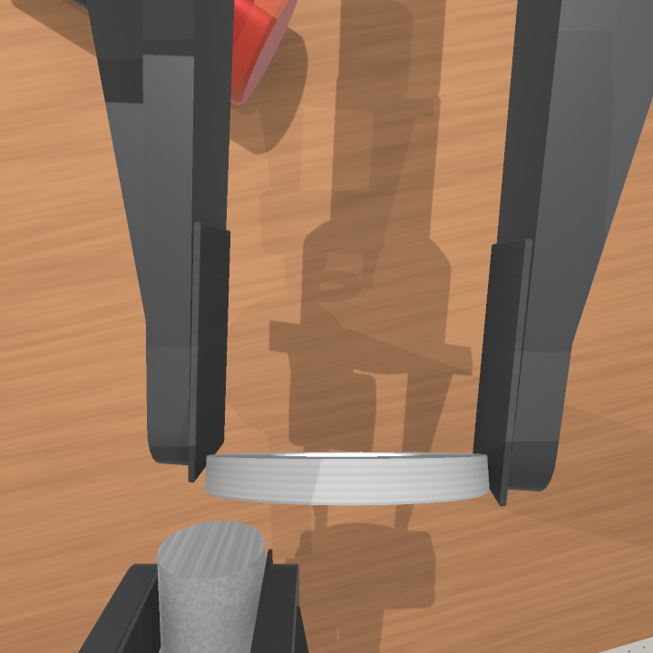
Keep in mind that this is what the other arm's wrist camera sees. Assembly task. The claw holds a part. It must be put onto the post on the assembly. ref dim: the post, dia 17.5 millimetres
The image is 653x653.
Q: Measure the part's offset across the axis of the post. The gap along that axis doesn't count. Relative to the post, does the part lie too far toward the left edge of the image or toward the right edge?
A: It lies too far toward the right edge.
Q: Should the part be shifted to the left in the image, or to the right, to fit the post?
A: It should be shifted to the left.
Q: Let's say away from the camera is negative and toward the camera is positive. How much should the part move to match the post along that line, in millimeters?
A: -23 mm
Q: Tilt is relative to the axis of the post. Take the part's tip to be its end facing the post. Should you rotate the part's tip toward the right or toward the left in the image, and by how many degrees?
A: Toward the right, 2.2°
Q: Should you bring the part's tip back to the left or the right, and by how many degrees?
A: The right, 2.2°
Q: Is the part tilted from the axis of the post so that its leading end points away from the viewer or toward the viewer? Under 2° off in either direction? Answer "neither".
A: toward
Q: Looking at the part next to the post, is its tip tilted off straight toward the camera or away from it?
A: Its tip is tilted off toward the camera.
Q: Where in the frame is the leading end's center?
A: (345, 488)
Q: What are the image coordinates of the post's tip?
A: (212, 546)
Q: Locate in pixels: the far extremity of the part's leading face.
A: (328, 479)
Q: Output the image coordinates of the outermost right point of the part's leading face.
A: (477, 487)
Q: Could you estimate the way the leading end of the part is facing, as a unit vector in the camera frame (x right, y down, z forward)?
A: [0.00, 0.97, -0.22]
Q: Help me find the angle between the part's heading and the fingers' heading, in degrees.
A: 20.0
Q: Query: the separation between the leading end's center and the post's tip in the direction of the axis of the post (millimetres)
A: 20
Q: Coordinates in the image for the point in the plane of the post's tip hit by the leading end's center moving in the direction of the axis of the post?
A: (345, 637)
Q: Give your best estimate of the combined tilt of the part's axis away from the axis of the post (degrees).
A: 19.8
